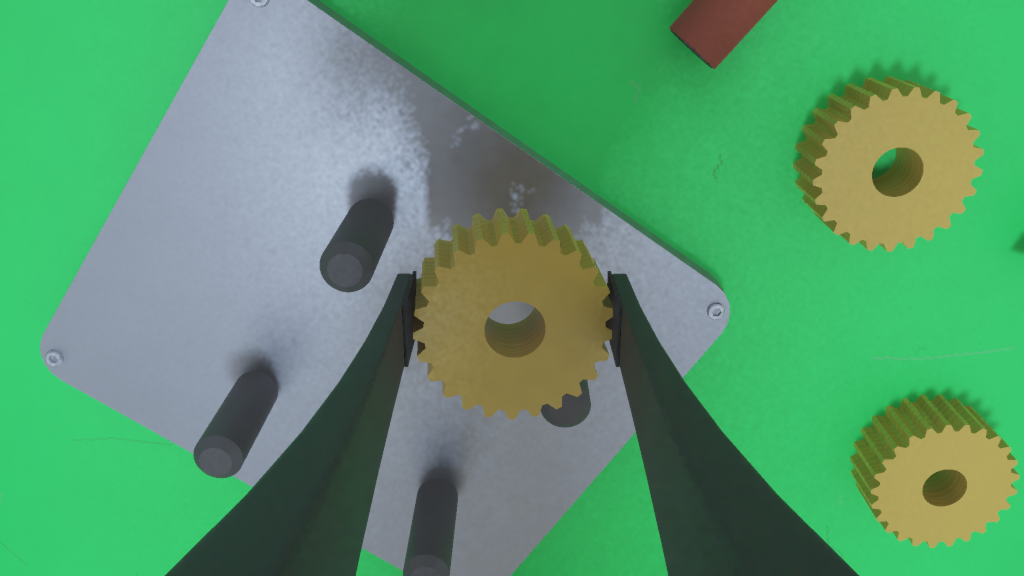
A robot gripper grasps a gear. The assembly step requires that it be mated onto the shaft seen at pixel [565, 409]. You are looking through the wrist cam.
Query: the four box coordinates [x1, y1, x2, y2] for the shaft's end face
[549, 395, 582, 424]

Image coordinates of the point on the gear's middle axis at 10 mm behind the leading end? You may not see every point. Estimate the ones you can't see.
(512, 316)

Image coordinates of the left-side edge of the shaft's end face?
(549, 410)

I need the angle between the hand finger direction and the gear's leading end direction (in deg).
5

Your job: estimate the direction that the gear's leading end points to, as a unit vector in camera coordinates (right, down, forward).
[-0.08, -0.36, 0.93]

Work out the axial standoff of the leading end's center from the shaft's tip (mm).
2.4

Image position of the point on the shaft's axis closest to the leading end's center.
(566, 415)

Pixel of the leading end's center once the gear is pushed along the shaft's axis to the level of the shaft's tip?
(508, 293)

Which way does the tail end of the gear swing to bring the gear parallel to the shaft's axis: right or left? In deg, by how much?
5° left

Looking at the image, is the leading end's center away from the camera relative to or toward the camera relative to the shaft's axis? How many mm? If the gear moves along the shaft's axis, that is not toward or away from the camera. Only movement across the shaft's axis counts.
28.3 mm toward

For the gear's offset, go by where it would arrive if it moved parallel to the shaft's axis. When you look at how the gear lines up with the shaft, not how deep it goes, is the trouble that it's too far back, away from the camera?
No

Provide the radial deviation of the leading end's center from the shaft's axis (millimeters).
30.5
